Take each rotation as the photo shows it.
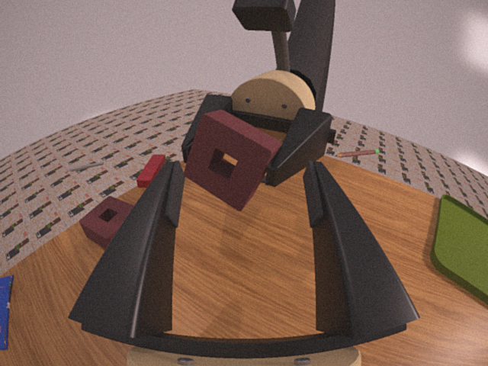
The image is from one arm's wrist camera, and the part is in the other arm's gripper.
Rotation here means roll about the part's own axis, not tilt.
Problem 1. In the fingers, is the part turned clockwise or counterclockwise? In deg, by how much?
Clockwise, 18.5°
